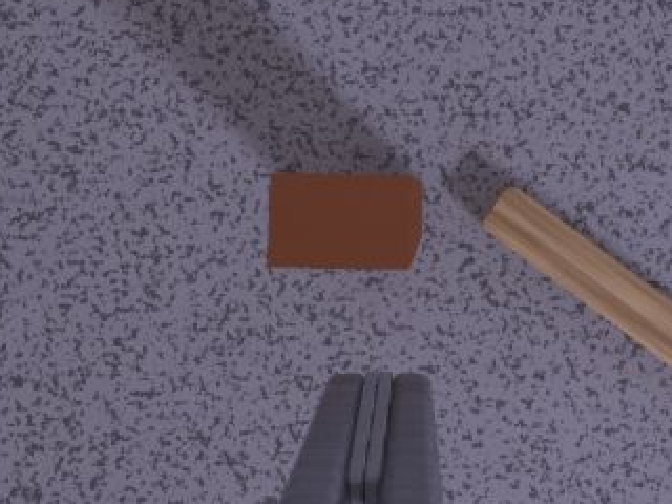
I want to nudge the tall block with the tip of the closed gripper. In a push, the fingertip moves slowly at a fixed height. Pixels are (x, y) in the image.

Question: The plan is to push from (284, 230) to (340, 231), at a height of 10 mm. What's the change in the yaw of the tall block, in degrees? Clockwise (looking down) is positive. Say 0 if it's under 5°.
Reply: -17
